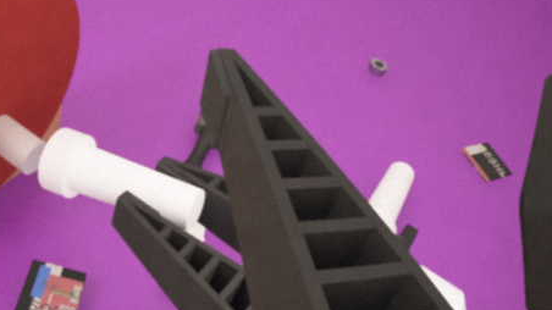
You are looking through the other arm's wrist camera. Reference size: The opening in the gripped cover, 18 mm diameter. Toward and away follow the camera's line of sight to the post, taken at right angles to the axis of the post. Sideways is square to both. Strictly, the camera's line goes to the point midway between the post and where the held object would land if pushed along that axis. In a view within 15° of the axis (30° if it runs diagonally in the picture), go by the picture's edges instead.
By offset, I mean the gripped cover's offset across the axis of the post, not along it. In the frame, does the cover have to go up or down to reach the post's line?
It has to go down in the frame.
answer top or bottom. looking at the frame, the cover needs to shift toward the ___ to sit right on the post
bottom
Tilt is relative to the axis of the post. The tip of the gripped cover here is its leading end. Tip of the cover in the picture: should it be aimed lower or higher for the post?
higher
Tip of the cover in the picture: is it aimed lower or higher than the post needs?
lower
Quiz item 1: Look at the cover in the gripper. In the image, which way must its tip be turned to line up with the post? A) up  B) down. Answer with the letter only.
A
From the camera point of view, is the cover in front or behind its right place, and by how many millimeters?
In front, 7.8 mm
